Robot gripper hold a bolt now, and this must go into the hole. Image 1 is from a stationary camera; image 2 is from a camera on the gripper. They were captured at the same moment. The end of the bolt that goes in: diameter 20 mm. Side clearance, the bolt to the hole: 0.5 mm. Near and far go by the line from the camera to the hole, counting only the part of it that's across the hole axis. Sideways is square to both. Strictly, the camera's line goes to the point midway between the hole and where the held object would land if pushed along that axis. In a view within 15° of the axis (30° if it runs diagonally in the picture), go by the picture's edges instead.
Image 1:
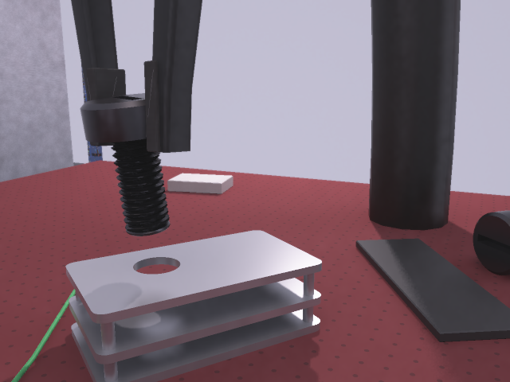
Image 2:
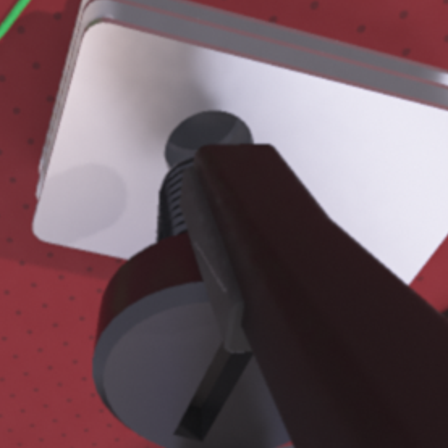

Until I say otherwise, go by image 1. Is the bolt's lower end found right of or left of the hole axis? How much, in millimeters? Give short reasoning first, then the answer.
Tip at (148, 228), hole at (156, 265)
Gap along the axis ≈ 18.3 mm
Pushed straight in, it lands at (150, 267)
Its miss has a component of 6.6 px left
Scale that way ≈ 2.27 px/mm
Offset = 6.6 / 2.27 = 2.9 mm
So: left, 2.9 mm

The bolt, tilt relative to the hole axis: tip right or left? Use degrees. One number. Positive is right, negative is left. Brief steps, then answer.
Tip at (148, 228)
50 mm back along its center line: (130, 115)
If it were straight, that would be at (142, 114)
The difference has a component of 12.1 px left
At about 2.47 px/mm, that's 12.1 / 2.47 = 4.9 mm
Its rear end leans asin(4.9 / 50) = 6° that way, so its tip points right
So: 6

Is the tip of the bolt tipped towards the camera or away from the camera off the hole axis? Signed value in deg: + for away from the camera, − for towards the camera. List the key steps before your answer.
If it were straight, the bolt would be seen about 73° from end-on
It's seen about 71° from end-on
Its rear end leans 73 - 71 = 2° towards the camera, so its tip points away from the camera
So: 2

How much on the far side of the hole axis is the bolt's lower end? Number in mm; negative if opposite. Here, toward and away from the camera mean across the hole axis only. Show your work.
Image 1: tip at (148, 228), hole at (156, 265)
Image 2: tip at (204, 192), hole at (208, 151)
Let g be the gap along the axis, d the offset away from image 1's camera, and s the offset to the right in image 1
s ≈ -2.9 mm
In image 1 it looks 16.3 mm out along the axis: 0.93 g + 0.36 d = 16.3
In image 2 it looks -3.3 mm across the axis (right is positive): 0.81 d + 0.59 s = -3.3
Solving: g = 18.3 mm, d = -2.0 mm
So: -2.0

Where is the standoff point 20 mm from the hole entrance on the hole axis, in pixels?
(154, 222)

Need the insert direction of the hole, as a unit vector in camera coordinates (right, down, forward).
[0.00, 0.97, 0.23]

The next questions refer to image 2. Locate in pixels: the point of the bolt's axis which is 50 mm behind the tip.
(213, 353)

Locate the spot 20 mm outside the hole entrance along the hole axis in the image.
(221, 196)

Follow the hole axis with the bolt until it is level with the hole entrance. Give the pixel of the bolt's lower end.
(193, 151)
